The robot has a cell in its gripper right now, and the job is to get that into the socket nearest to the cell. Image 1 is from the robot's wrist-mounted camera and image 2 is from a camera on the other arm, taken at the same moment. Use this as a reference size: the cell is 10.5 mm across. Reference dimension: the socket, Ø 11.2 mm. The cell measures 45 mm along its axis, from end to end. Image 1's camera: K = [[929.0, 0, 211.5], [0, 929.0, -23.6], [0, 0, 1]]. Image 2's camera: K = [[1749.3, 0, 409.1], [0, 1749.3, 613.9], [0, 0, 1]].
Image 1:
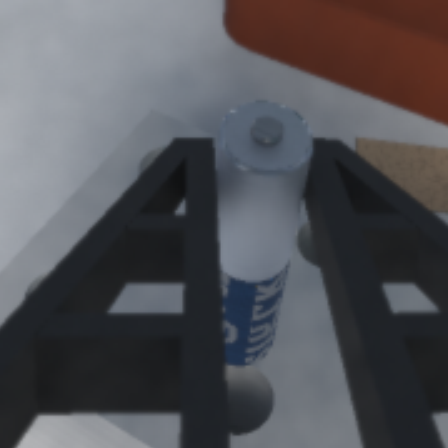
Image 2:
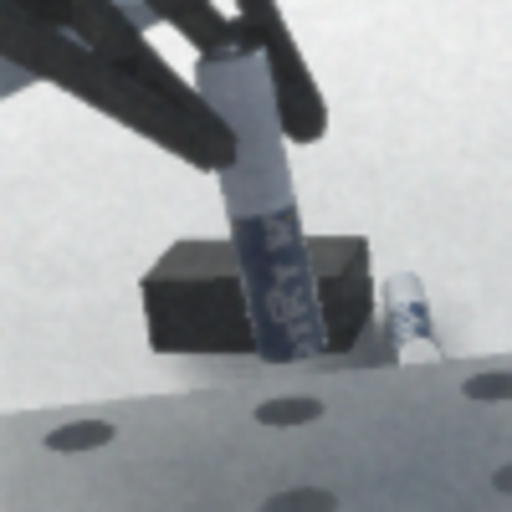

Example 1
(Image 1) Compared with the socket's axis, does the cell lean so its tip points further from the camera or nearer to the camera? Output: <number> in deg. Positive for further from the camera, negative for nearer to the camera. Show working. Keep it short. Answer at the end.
Tip at [237, 331]
30 mm back along its center line: [255, 208]
If it were straight, that would be at [244, 187]
The difference has a component of 19.3 px nearer to the camera
At about 6.34 px/mm, that's 19.3 / 6.34 = 3.0 mm
Its back end leans asin(3.0 / 30) = 6° that way, so its tip points further from the camera
Final answer: 6
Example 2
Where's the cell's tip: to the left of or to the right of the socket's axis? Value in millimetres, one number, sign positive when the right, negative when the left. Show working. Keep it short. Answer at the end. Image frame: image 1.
Tip at [237, 331], socket at [235, 397]
Gap along the axis ≈ 10.9 mm
Pushed straight in, it lands at [235, 374]
Its miss has a component of 2.0 px to the left
Scale that way ≈ 6.8 px/mm
Offset = 2.0 / 6.8 = 0.3 mm
Final answer: -0.3
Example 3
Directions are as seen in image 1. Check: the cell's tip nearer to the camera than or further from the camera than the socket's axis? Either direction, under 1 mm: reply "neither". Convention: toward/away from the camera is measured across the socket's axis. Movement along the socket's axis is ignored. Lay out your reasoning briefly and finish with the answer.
Image 1: tip at [237, 331], socket at [235, 397]
Image 2: tip at [293, 351], socket at [289, 410]
Let g be the gap along the axis, d the offset away from image 1's camera, and s the offset to the right in image 1
s ≈ -0.3 mm
In image 1 it looks 8.5 mm out along the axis: 0.5 g + 0.86 d = 8.5
In image 2 it looks 8.7 mm out along the axis: 0.91 g - 0.37 d - 0.18 s = 8.7
Solving: g = 10.9 mm, d = 3.5 mm
Final answer: further
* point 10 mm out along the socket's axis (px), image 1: [237, 357]
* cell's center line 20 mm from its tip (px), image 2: [264, 222]
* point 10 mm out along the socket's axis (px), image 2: [281, 350]
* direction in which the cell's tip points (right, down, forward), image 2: [0.18, 0.87, 0.46]
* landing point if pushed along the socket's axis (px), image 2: [302, 417]
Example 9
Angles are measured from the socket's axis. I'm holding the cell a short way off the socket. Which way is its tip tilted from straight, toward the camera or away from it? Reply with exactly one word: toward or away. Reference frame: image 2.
toward
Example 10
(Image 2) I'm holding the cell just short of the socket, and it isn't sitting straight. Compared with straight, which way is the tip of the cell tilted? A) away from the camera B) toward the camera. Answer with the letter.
B
